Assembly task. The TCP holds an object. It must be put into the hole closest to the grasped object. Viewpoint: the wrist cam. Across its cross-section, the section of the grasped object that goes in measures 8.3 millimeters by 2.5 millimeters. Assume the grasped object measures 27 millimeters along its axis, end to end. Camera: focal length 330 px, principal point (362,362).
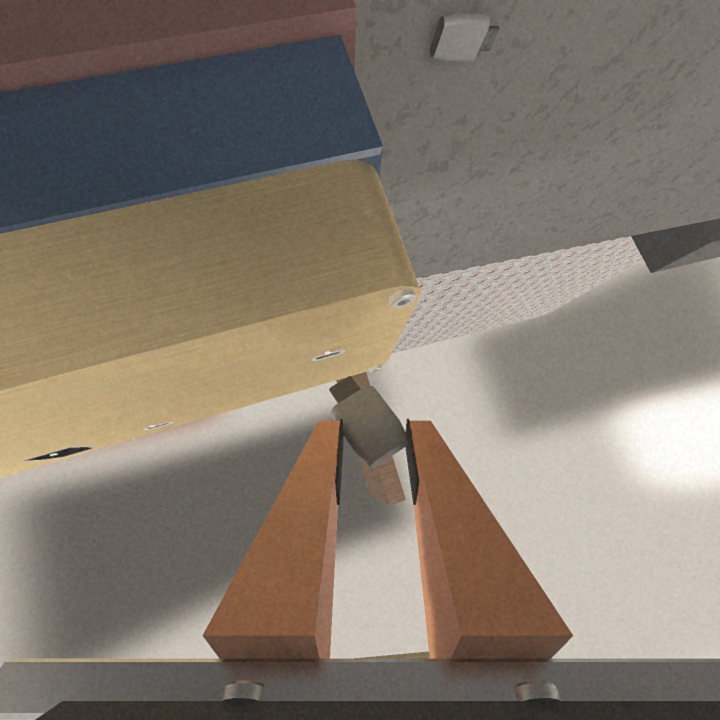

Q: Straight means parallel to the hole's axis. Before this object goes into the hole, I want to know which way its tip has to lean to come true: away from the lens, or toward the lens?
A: Toward the lens

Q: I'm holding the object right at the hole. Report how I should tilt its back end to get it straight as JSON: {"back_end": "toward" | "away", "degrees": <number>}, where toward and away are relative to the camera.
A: {"back_end": "away", "degrees": 22}

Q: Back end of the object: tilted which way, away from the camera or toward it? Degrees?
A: Toward the camera, 22°

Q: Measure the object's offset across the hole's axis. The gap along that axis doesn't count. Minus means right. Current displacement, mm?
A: -1.1 mm

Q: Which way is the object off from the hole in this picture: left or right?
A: right

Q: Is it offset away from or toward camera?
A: Toward

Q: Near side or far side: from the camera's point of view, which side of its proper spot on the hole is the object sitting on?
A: Near side

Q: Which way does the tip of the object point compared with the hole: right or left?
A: Left

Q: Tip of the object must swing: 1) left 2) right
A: 2

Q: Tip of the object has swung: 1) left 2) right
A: 1
